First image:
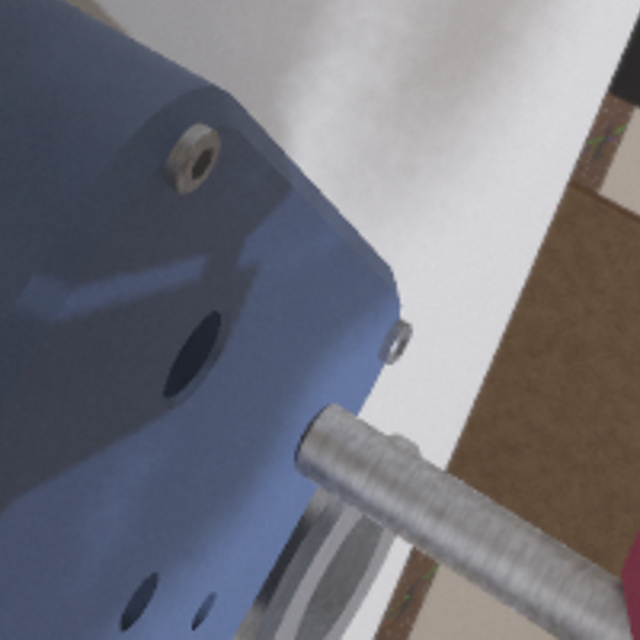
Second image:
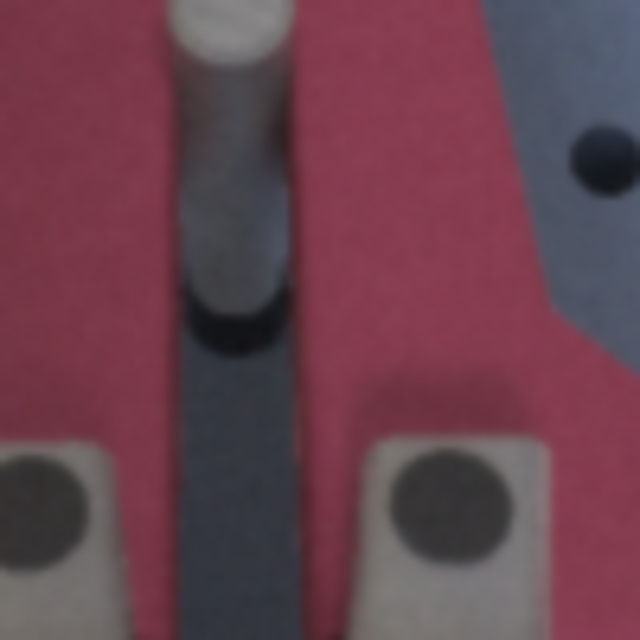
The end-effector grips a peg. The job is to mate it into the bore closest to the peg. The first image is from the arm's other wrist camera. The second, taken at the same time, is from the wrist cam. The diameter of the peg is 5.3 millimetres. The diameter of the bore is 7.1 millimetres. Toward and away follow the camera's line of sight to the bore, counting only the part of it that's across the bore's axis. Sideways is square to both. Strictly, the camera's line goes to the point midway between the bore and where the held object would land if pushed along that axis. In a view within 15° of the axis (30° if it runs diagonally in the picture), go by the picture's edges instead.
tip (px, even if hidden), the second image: (235, 272)
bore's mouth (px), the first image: (198, 357)
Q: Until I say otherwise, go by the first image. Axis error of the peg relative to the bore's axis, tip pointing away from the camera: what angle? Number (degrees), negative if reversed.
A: 0
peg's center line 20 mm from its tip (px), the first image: (555, 588)
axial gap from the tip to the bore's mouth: 10.6 mm
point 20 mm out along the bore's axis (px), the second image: (234, 219)
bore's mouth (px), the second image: (236, 300)
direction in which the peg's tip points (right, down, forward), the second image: [0.02, 0.43, 0.90]
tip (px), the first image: (311, 434)
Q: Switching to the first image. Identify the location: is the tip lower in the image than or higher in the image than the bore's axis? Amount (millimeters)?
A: lower, 0.3 mm
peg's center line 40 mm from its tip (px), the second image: (231, 61)
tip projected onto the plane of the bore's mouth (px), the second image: (235, 312)
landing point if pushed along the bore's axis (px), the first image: (193, 359)
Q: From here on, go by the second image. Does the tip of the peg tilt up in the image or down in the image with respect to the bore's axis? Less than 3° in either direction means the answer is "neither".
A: neither
